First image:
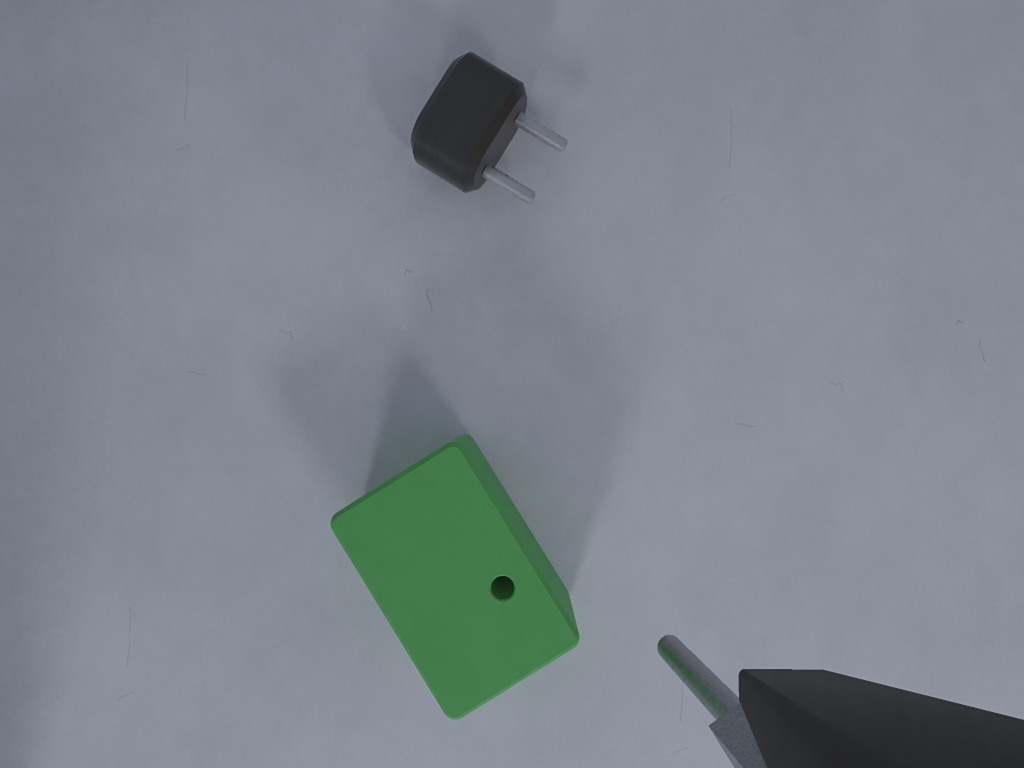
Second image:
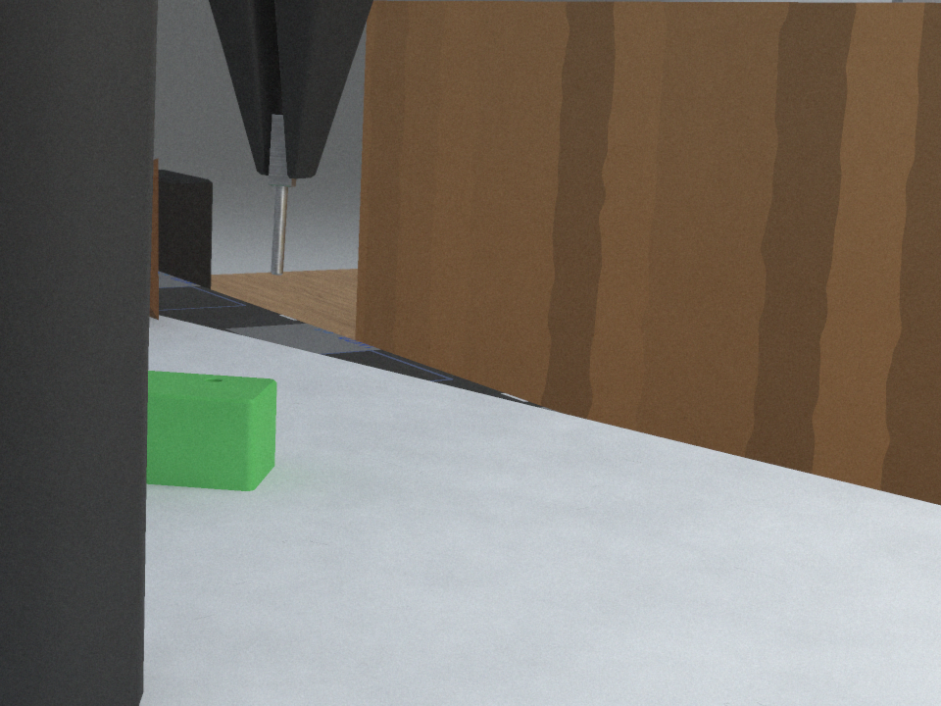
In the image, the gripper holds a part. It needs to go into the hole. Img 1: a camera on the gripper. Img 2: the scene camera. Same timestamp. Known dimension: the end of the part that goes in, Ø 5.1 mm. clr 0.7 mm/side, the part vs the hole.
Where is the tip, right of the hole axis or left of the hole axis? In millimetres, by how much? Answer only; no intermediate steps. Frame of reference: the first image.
34.1 mm right
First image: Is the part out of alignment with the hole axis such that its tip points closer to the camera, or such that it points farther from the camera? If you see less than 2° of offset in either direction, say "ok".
ok
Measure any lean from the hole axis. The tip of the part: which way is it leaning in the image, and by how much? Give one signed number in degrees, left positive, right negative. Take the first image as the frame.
6.0°
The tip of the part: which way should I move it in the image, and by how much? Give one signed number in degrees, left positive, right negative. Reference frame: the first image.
-6.0°
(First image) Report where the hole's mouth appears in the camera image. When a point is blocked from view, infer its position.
[502, 588]
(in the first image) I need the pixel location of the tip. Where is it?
[668, 646]
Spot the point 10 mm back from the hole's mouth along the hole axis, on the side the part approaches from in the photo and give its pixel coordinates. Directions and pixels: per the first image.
[501, 600]
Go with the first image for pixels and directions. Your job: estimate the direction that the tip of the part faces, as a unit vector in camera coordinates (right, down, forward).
[-0.09, 0.07, 0.99]
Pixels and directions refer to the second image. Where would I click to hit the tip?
[276, 274]
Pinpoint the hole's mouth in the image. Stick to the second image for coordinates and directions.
[213, 380]
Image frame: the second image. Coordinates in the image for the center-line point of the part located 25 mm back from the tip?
[280, 213]
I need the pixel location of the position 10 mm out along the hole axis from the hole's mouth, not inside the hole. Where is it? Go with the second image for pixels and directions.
[213, 355]
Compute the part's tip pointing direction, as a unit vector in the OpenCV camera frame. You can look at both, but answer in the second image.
[-0.07, 0.99, 0.08]
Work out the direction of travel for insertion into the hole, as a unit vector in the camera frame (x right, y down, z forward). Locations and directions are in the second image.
[-0.05, 0.98, 0.19]
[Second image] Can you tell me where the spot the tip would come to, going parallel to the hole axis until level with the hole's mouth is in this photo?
[274, 368]
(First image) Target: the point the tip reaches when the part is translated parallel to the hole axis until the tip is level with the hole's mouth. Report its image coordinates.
[633, 587]
